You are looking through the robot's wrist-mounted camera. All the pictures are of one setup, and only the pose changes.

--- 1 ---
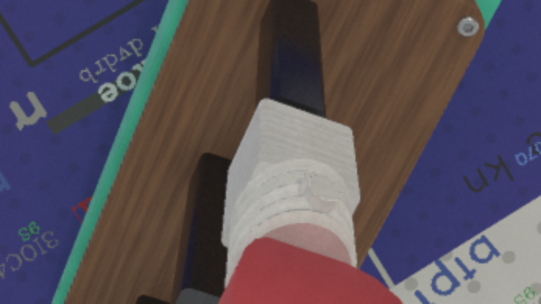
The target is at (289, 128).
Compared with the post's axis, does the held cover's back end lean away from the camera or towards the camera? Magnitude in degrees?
0 deg
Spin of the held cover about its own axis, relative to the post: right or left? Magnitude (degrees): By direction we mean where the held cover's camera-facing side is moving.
0 deg
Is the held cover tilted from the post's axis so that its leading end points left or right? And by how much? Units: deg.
0 deg
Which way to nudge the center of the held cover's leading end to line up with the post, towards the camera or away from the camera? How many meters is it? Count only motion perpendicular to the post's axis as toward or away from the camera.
0.0000 m
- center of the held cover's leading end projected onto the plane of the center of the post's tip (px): (289, 128)
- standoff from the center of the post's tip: 0.0068 m

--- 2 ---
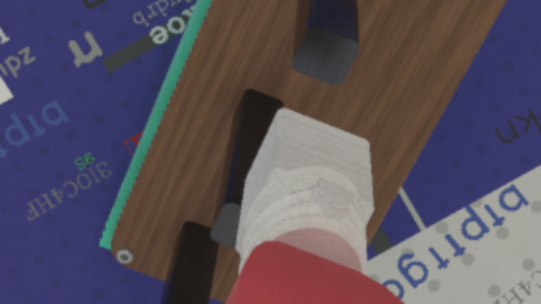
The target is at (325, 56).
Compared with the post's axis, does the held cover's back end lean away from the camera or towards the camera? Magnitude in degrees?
towards, 3 deg
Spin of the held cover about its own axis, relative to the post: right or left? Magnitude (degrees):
0 deg
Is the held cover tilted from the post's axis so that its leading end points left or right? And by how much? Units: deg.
left, 1 deg
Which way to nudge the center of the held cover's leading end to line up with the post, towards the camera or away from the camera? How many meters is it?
towards, 0.0073 m
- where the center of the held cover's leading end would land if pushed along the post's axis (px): (311, 86)
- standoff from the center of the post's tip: 0.0234 m

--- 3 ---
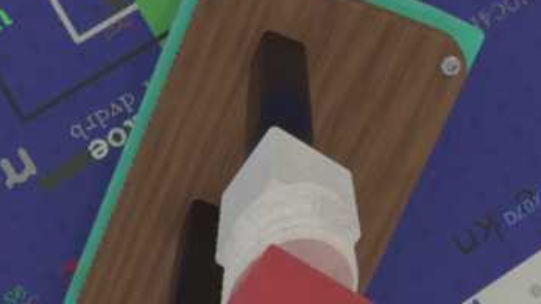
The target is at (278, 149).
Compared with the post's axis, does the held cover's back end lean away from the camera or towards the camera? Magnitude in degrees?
0 deg
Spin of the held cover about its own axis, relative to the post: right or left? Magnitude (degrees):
right, 12 deg
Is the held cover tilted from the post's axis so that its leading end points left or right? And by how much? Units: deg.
0 deg
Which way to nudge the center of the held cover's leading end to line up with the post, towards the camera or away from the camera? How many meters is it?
towards, 0.0012 m
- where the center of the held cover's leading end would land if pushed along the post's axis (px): (285, 155)
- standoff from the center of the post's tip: 0.0105 m

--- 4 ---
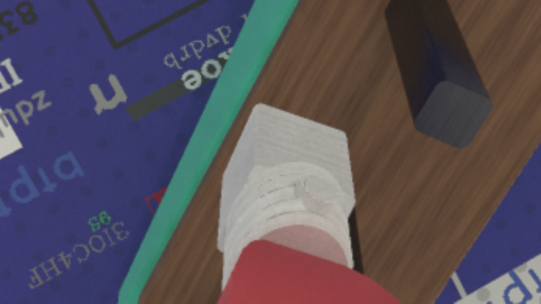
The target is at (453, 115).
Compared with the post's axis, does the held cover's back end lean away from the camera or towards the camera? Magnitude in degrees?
0 deg
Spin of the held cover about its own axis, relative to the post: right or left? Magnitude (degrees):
left, 4 deg
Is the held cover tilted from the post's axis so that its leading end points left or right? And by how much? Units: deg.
0 deg
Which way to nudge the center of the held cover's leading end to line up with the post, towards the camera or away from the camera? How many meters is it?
towards, 0.0015 m
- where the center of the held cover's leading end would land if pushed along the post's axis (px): (283, 151)
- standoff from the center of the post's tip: 0.0015 m

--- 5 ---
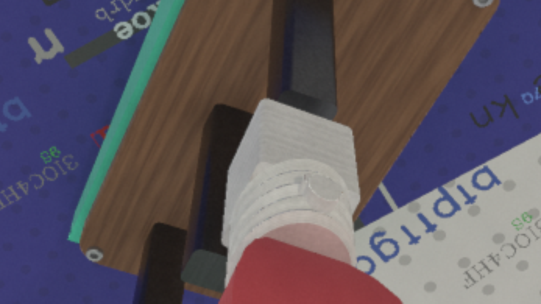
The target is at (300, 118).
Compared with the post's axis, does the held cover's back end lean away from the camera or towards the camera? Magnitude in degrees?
towards, 9 deg
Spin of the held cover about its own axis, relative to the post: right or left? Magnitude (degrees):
left, 1 deg
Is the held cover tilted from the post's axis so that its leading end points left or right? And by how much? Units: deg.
left, 1 deg
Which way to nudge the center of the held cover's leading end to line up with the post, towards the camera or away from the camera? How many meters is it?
away, 0.0006 m
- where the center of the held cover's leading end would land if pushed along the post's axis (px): (290, 115)
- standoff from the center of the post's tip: 0.0088 m

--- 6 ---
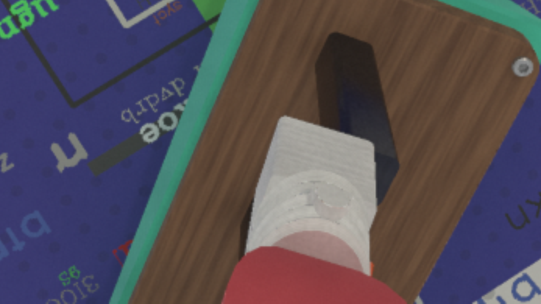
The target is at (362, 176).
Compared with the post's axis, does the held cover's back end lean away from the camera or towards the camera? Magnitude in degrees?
towards, 3 deg
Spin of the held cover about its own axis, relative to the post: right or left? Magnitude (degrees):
left, 6 deg
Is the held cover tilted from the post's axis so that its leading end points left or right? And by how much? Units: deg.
right, 5 deg
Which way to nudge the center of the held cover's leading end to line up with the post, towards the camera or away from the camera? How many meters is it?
away, 0.0052 m
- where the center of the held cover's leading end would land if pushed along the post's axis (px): (313, 157)
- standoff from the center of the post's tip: 0.0034 m

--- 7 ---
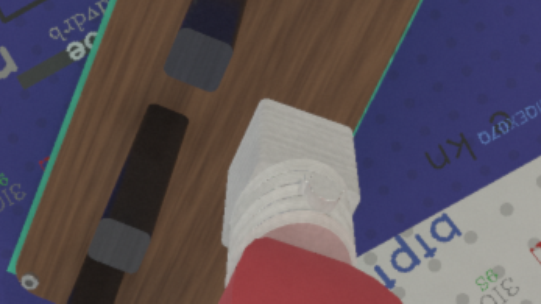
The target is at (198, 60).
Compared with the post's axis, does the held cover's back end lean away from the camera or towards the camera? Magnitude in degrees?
away, 1 deg
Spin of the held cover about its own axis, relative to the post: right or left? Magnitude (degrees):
0 deg
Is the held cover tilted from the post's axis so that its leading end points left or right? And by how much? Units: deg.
left, 5 deg
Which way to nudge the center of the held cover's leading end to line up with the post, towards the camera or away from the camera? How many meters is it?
towards, 0.0051 m
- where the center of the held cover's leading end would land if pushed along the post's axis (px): (295, 106)
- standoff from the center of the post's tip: 0.0142 m

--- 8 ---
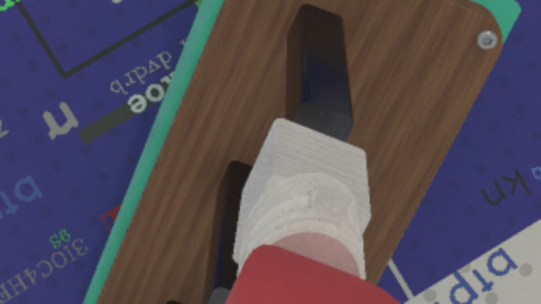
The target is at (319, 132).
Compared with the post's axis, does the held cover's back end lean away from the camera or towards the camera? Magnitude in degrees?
towards, 3 deg
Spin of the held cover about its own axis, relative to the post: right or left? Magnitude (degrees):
0 deg
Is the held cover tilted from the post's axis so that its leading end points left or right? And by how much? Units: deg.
right, 1 deg
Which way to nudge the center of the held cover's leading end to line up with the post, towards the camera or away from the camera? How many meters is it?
away, 0.0014 m
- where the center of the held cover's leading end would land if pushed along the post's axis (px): (303, 126)
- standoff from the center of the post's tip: 0.0143 m
